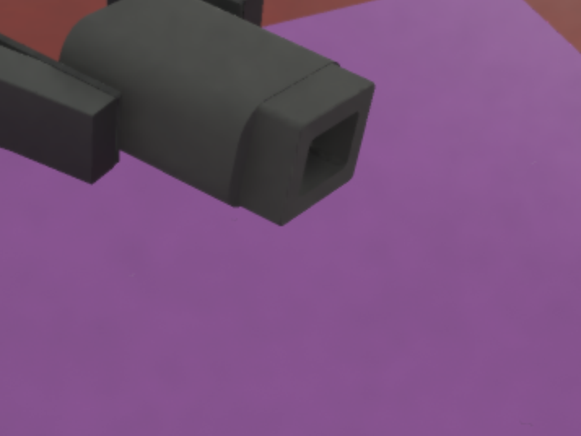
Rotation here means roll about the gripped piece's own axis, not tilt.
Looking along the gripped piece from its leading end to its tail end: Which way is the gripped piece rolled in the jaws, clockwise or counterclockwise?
Clockwise
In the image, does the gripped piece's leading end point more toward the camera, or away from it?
Toward
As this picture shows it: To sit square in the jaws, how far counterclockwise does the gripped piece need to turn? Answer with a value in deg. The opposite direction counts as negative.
11
